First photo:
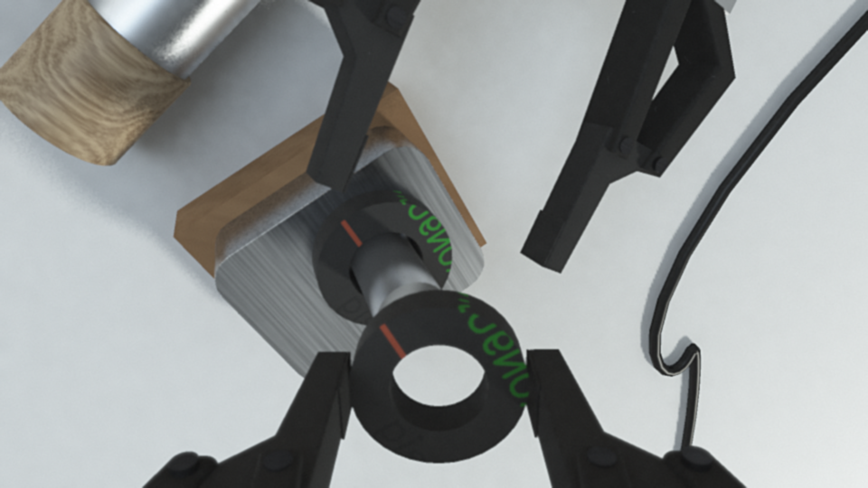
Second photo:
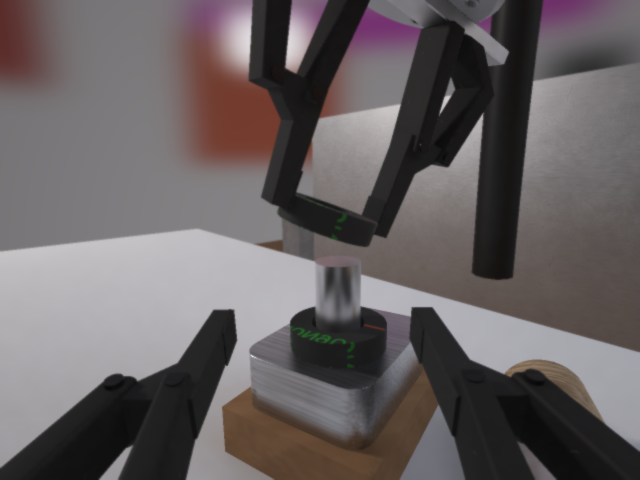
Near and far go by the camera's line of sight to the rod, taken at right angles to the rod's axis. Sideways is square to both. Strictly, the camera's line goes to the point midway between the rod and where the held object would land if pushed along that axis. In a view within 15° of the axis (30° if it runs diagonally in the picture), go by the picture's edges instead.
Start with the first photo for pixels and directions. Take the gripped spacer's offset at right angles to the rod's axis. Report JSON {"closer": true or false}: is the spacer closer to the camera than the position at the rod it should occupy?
{"closer": false}

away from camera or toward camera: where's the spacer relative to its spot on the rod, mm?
away from camera, 7.8 mm

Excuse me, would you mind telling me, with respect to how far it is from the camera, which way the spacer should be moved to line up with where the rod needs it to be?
Nearer the camera

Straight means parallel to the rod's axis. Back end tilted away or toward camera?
toward

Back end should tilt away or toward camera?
away

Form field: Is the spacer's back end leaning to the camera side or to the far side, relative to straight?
The back end leans 15.1° to the camera side.

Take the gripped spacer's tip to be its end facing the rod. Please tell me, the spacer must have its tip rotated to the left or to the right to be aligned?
To the left.

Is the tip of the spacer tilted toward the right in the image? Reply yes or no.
yes
